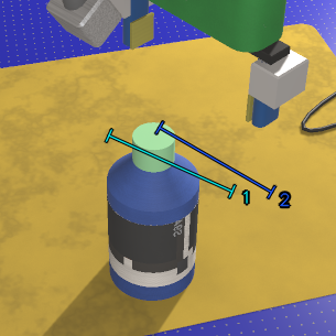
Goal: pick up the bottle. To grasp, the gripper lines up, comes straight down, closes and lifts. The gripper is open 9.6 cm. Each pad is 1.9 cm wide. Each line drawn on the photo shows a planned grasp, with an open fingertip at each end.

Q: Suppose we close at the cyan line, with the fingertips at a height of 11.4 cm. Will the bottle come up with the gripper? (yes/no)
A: yes
